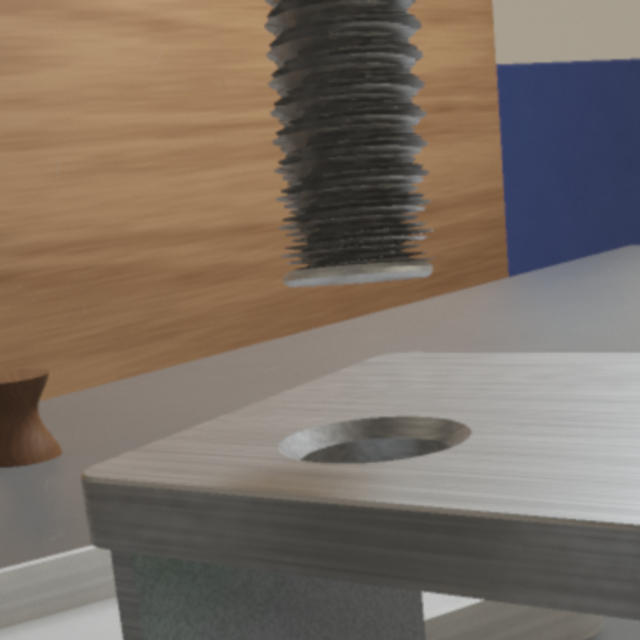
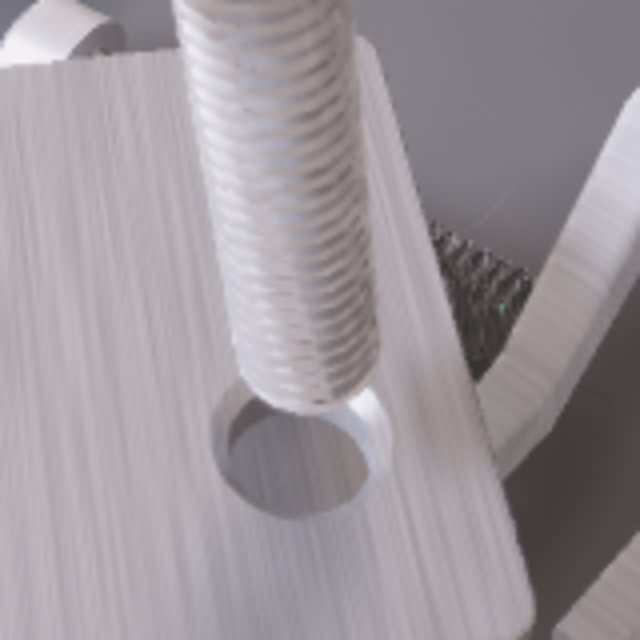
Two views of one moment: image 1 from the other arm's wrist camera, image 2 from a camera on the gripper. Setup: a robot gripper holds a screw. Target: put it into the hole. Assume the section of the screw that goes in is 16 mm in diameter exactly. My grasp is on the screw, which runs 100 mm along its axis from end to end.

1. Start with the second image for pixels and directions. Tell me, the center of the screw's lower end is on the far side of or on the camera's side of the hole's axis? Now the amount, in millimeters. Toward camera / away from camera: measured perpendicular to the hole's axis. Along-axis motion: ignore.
camera's side, 0.2 mm
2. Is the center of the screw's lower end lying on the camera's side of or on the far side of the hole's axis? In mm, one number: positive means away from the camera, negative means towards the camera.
-0.2
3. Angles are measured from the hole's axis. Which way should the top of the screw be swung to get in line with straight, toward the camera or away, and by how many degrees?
Away from the camera, 4°
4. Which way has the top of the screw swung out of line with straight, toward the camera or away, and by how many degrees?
Toward the camera, 4°
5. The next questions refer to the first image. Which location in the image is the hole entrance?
[373, 438]
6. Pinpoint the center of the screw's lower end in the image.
[357, 281]
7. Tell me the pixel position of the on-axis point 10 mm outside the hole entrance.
[365, 345]
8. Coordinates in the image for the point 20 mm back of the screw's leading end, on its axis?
[345, 83]
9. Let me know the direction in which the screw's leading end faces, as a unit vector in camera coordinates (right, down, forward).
[0.07, 0.99, 0.10]
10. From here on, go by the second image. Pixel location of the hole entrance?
[301, 438]
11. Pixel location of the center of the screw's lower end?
[309, 350]
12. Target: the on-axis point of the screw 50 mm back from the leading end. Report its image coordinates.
[269, 56]
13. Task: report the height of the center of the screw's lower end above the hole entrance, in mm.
16.8 mm
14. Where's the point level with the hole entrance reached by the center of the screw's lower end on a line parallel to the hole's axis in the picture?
[302, 439]
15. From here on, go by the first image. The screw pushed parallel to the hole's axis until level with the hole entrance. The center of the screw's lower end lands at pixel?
[371, 438]
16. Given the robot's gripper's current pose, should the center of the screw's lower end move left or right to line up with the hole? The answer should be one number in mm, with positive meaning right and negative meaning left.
0.2
